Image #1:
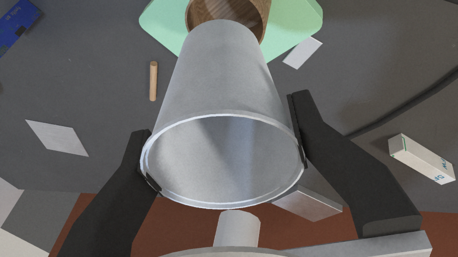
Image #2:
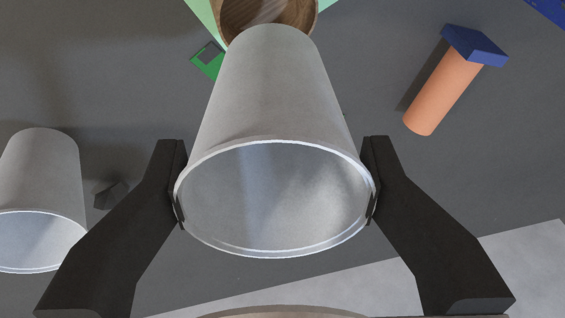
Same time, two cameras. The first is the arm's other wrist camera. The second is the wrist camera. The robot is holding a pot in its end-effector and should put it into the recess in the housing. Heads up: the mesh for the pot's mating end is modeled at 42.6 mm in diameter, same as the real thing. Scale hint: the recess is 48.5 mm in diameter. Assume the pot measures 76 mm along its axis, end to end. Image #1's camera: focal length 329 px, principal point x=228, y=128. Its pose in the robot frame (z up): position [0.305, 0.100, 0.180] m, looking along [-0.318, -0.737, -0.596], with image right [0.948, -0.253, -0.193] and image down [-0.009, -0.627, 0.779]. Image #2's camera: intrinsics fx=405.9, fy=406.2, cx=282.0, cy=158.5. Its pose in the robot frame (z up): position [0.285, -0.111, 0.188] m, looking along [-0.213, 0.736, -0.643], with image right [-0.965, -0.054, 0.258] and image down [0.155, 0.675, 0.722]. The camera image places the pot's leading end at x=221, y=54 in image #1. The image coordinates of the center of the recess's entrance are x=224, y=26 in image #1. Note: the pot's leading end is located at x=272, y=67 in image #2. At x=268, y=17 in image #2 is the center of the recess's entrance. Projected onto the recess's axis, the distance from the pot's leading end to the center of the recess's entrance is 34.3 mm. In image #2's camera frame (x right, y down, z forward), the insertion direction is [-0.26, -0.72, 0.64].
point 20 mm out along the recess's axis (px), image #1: x=217, y=46
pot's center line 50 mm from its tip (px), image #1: x=222, y=121
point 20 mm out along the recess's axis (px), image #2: x=279, y=39
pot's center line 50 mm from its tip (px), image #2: x=274, y=149
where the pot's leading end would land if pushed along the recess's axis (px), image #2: x=255, y=27
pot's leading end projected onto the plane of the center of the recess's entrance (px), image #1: x=232, y=18
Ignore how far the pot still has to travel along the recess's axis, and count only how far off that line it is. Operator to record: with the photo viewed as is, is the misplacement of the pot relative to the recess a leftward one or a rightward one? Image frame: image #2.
Leftward
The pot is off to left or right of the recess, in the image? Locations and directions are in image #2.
Left
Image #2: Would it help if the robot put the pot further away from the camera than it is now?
No
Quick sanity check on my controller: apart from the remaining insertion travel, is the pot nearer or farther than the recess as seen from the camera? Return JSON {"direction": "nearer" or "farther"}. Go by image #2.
{"direction": "farther"}
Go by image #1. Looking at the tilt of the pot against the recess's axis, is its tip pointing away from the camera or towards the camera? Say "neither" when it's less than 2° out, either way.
away
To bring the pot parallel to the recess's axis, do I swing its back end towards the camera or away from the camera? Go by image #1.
away
